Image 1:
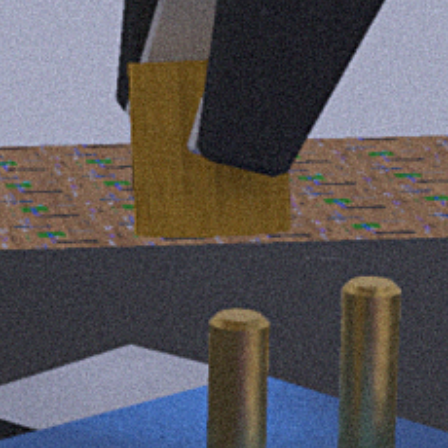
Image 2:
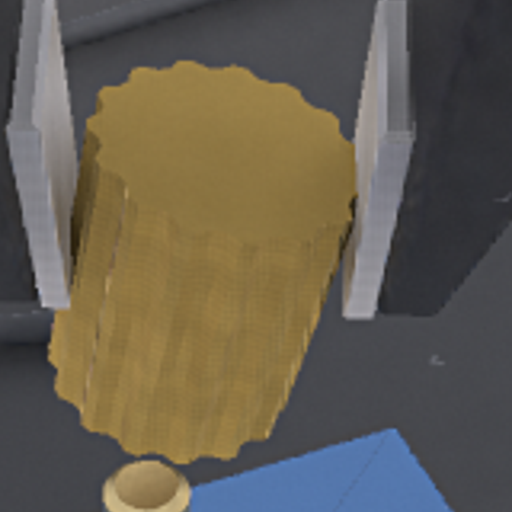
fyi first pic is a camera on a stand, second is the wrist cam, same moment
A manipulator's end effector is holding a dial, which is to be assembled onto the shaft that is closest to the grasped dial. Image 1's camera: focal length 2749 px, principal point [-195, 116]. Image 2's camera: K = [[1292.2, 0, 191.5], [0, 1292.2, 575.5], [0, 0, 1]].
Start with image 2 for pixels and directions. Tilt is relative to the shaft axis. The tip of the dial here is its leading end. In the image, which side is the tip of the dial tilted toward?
Left
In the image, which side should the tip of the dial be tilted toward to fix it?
Right
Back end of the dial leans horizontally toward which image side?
Right
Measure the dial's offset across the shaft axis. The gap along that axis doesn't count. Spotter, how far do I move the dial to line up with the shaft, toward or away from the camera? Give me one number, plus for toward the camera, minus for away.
+3.1 mm
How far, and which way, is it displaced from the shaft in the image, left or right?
2.2 mm right
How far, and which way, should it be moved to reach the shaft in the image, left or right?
2.2 mm left
